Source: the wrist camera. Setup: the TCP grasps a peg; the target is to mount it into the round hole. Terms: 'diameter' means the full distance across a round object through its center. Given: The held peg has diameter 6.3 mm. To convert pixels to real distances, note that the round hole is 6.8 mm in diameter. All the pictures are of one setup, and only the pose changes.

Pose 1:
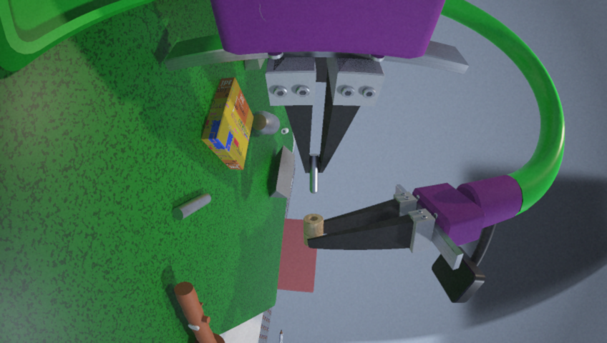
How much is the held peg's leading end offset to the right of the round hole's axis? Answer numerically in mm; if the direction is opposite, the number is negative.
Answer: +0.1
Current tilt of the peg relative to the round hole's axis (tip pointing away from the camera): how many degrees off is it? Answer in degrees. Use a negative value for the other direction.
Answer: 0
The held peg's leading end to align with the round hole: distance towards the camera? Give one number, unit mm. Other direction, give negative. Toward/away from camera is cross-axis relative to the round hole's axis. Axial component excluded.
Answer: -0.1
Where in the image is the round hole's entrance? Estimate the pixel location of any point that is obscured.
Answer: (313, 218)

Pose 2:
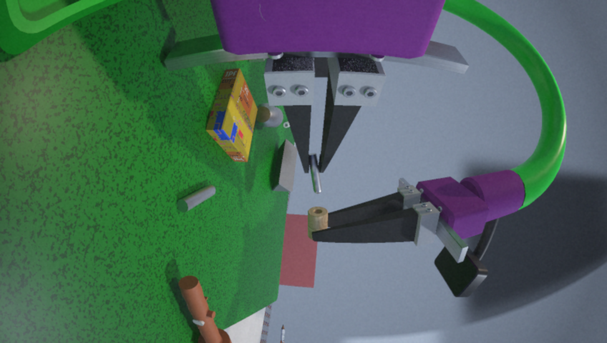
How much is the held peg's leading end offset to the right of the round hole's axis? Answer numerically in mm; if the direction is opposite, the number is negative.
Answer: +0.1
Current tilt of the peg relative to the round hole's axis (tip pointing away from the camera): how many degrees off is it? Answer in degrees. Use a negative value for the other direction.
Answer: -6
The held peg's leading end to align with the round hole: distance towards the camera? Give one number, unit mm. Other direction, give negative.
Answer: -2.8
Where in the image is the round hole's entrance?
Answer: (317, 211)

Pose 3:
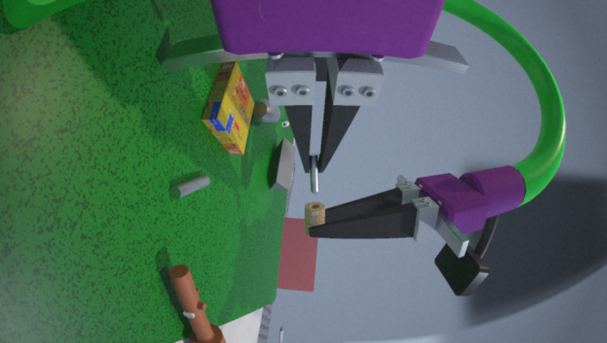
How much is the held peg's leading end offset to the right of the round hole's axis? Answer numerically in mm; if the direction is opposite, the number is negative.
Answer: +0.1
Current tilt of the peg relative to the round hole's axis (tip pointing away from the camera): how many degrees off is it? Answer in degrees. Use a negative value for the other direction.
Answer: -1
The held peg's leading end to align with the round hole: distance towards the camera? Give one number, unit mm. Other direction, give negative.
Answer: -1.3
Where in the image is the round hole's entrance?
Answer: (314, 206)

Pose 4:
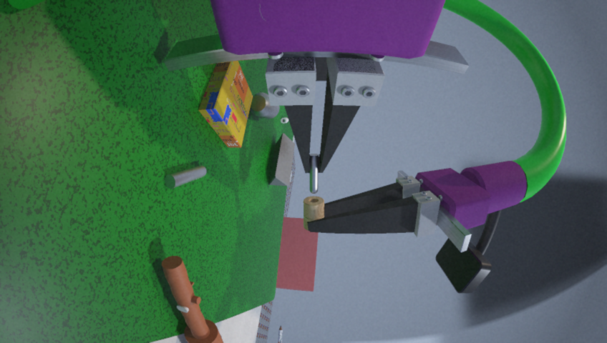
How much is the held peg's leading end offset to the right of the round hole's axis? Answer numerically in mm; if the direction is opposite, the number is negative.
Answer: 0.0
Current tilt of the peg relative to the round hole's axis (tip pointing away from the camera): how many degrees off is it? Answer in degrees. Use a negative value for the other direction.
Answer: 0
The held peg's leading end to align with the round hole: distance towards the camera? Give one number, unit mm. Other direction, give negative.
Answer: 0.0
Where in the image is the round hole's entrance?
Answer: (313, 200)

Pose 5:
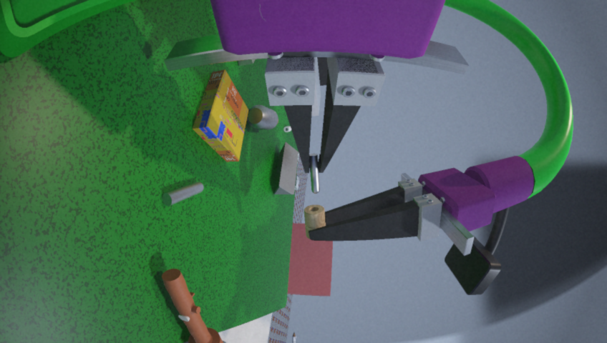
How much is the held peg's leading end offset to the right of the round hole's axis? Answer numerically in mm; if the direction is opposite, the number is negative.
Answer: +2.2
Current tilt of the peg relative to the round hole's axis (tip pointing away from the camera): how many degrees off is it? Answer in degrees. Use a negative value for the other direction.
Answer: +1
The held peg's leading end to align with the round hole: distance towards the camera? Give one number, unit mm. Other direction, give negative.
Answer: +1.5
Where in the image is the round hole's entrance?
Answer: (314, 209)

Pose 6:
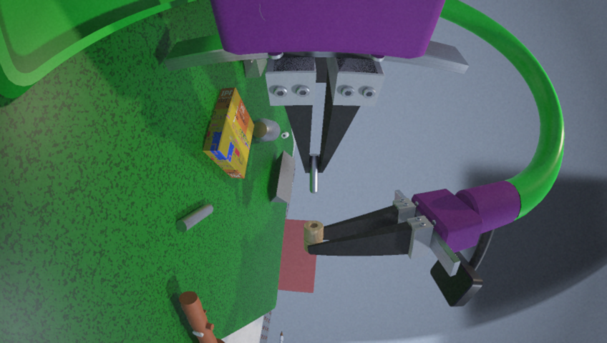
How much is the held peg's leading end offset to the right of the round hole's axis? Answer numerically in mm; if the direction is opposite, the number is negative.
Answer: 0.0
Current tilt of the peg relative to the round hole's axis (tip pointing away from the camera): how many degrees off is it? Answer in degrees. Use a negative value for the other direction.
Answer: 0
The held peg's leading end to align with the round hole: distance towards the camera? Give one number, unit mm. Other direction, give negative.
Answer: +0.2
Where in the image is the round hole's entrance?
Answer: (313, 225)

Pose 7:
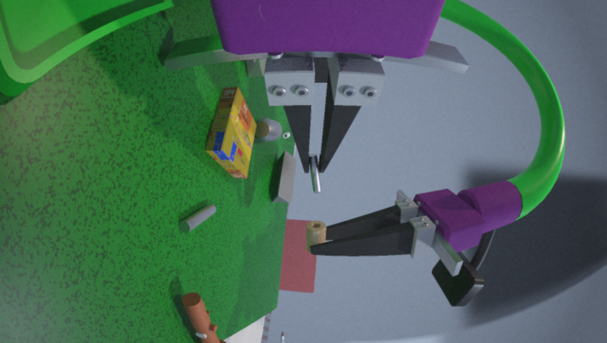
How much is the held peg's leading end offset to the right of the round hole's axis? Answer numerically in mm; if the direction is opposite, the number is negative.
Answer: +0.7
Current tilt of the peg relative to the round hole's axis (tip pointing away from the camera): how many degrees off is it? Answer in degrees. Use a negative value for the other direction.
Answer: +2
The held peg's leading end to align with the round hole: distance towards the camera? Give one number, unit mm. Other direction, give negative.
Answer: +1.1
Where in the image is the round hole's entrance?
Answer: (316, 225)

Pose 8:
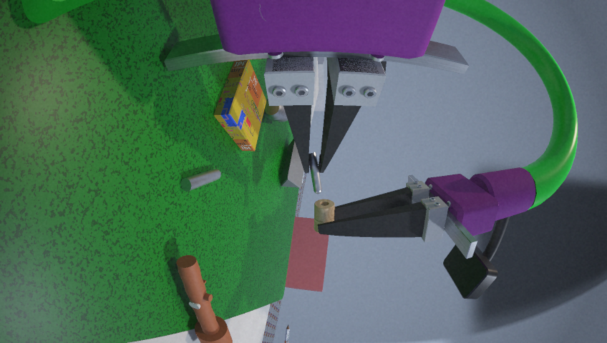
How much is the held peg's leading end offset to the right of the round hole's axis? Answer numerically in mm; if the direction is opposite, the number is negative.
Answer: -4.7
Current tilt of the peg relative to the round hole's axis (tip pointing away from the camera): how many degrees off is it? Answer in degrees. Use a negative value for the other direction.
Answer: -15
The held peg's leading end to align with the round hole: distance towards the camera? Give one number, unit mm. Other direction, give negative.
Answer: -7.3
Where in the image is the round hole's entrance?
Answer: (324, 203)
